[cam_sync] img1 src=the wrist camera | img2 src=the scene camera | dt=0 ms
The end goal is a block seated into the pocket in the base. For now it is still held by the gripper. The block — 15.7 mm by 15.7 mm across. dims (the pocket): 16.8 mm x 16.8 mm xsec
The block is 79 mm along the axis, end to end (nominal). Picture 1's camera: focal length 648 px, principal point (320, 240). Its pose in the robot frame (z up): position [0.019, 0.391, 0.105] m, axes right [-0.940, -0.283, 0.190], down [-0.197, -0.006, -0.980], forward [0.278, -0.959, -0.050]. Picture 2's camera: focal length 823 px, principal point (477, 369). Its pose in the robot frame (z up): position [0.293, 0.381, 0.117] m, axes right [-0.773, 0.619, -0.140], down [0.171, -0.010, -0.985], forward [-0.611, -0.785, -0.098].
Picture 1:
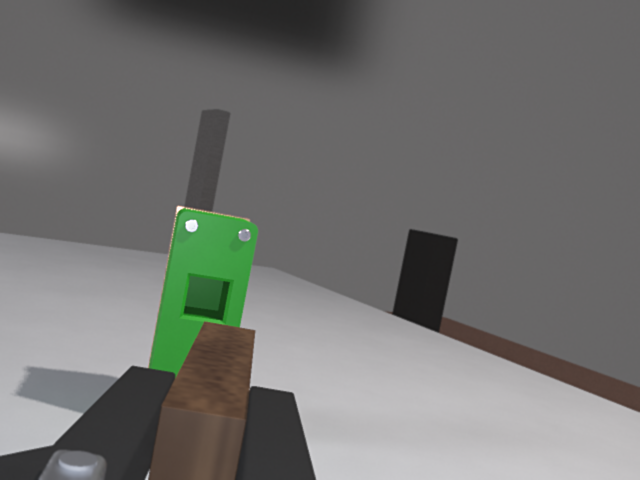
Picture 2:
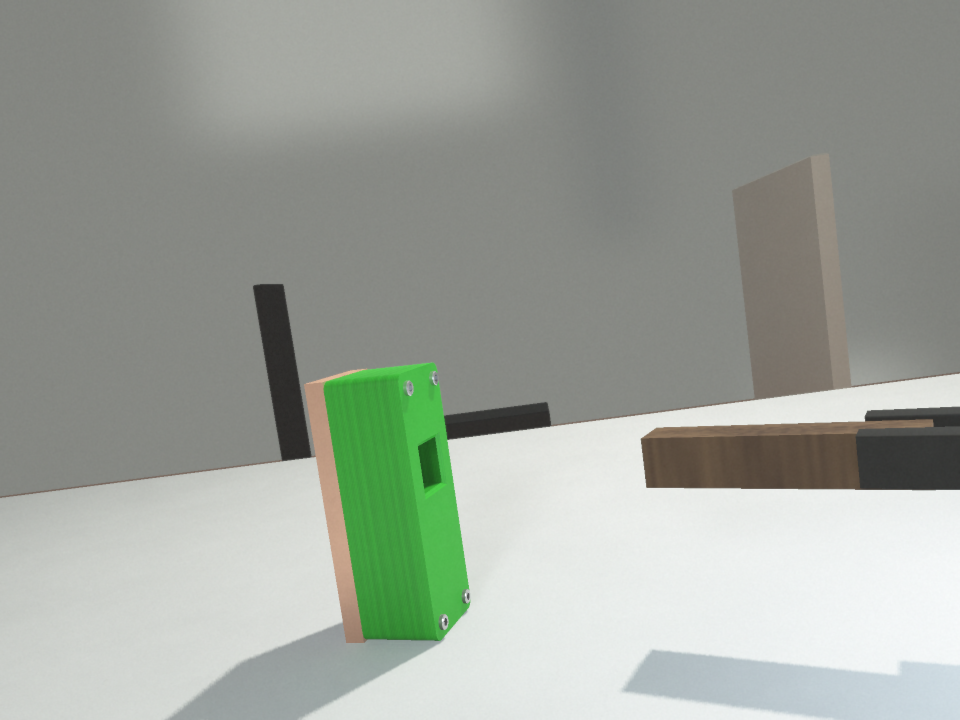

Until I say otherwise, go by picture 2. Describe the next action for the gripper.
Swing the block's back end 3° toward the top of the picture and 10° away from the viewer, pivoting on its tip. Shift the block 1.7 mm toward the top of the picture. Then guide it straight in.
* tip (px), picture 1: (225, 350)
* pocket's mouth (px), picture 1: (206, 299)
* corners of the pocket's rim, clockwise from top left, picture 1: (190, 276), (230, 282), (223, 321), (183, 315)
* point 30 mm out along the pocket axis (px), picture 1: (213, 313)
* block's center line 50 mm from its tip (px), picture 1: (210, 403)
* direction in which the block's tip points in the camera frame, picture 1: [-0.08, -0.07, 0.99]
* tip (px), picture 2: (651, 457)
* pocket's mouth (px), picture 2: (432, 464)
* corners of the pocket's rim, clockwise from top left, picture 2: (419, 447), (438, 436), (445, 481), (426, 494)
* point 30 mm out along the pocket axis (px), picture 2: (513, 459)
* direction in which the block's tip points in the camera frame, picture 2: [-0.86, 0.06, 0.51]
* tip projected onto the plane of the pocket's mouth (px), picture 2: (433, 469)
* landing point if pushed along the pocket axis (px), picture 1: (205, 303)
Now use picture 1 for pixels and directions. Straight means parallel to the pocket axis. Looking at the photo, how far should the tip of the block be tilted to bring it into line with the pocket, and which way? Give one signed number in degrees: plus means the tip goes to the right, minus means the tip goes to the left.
-10°
